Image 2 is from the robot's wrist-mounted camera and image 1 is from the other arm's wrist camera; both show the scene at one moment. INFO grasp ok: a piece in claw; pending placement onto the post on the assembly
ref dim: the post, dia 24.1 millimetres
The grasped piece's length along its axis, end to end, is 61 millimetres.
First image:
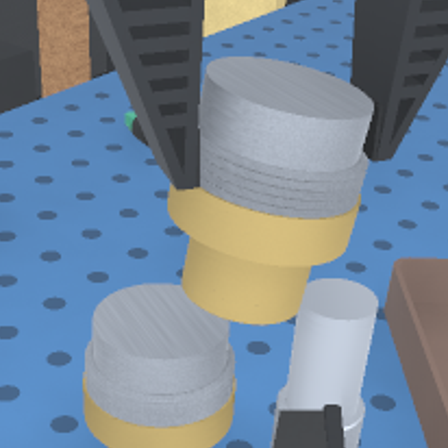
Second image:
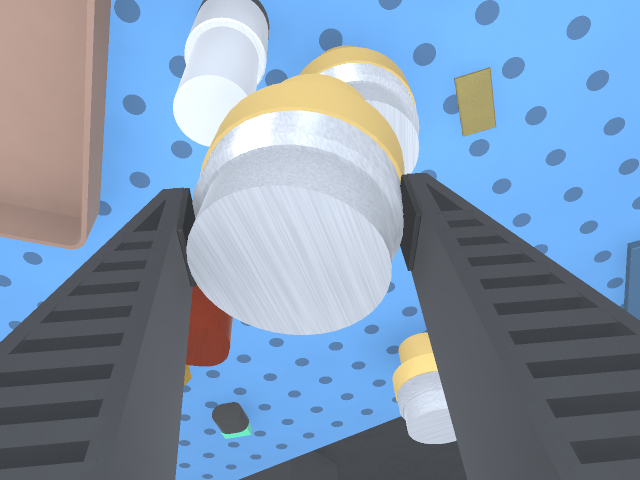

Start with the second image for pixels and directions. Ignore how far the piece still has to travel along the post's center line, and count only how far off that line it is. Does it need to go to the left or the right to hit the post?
left

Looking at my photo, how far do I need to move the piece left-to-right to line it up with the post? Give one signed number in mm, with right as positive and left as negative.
-31 mm

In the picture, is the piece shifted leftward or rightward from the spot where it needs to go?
It's shifted rightward.

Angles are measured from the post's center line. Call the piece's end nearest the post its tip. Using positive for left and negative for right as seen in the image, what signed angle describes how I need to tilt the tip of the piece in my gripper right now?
8°
